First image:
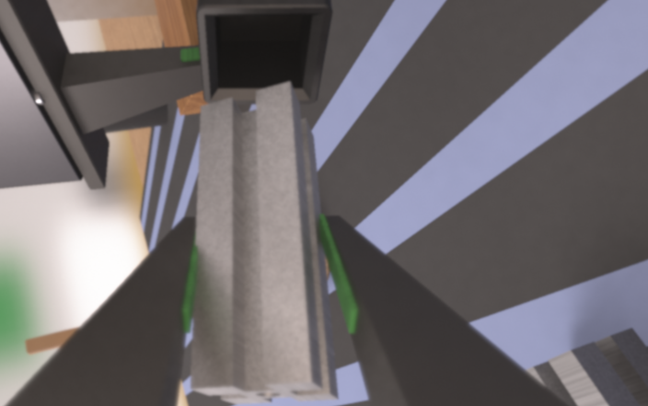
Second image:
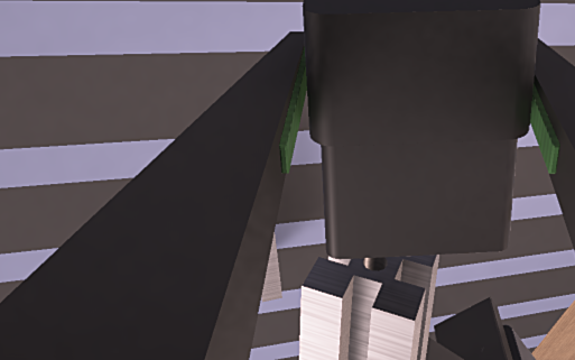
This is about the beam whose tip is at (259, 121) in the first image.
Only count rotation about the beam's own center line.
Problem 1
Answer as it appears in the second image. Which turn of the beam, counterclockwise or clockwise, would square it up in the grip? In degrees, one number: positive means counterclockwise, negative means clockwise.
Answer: 21
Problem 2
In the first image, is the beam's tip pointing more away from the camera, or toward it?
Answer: Away
